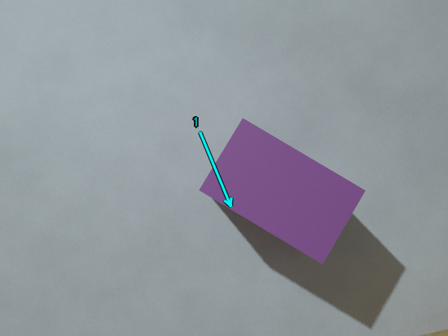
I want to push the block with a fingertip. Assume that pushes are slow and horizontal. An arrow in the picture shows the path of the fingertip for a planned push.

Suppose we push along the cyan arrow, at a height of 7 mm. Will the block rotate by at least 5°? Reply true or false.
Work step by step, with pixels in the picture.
The push goes from [200, 132] to [230, 205].
In the picture, it goes mostly down.
The center of mass is at [277, 194].
The push's line passes left of the center of mass.
Pushing down, left of the center of mass, turns it counterclockwise.
Answer: true
